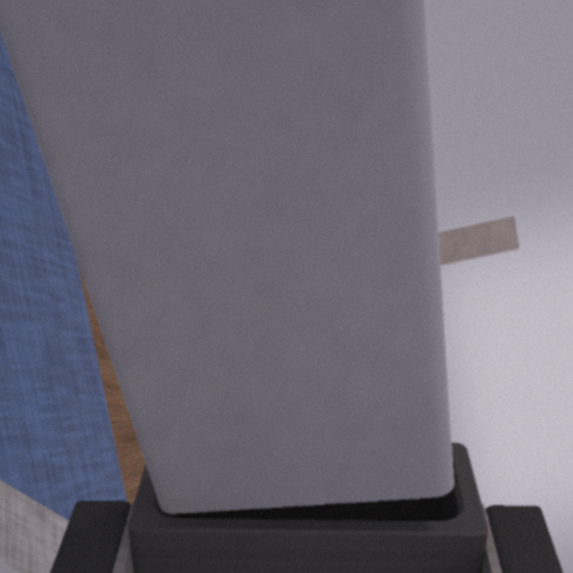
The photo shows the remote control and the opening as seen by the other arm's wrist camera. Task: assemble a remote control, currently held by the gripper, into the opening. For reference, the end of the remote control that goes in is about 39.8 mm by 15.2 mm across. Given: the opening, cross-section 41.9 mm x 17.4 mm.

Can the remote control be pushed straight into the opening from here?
No. Tilt the remote control's tail end 9 degrees to the right and 6 degrees further from the camera, pivoting on its leading end. Twist it 4 degrees anticlockwise, as seen from its tail end. Move the remote control 3.4 mm further from the camera. Then slide it straight in.
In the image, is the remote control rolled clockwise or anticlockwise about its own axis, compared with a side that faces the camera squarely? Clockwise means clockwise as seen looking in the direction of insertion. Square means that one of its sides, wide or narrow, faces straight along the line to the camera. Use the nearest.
clockwise
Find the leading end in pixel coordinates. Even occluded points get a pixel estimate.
x=307, y=473
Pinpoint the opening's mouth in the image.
x=308, y=481
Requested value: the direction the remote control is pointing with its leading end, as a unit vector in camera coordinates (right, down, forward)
[0.15, 0.75, 0.64]
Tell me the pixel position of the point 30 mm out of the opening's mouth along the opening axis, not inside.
x=310, y=282
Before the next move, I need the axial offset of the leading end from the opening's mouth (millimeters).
3.6
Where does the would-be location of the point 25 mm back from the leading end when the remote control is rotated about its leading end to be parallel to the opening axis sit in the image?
x=309, y=303
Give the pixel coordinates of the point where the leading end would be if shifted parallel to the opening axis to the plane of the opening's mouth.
x=307, y=495
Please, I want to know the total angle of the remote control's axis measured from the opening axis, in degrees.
11
